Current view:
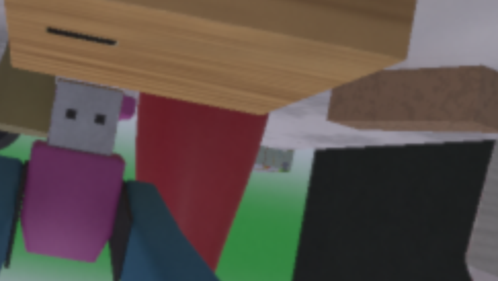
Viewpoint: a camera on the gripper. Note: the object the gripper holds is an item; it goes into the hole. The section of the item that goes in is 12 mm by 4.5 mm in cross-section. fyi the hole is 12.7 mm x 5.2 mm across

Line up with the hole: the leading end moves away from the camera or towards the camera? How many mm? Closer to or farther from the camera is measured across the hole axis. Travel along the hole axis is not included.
Away, 2.0 mm
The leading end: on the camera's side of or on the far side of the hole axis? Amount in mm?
Camera's side, 2.0 mm
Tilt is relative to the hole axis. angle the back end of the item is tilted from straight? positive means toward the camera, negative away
-11°
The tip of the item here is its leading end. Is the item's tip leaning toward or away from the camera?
It's leaning toward the camera.
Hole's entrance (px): (81, 36)
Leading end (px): (90, 84)
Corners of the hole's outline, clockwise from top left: (47, 27), (117, 40), (114, 45), (47, 32)
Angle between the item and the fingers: 85°
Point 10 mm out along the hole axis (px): (71, 90)
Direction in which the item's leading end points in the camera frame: [0.18, -0.97, -0.17]
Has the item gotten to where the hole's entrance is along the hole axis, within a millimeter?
No
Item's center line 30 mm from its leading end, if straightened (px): (60, 248)
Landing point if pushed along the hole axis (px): (99, 37)
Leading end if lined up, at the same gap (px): (73, 82)
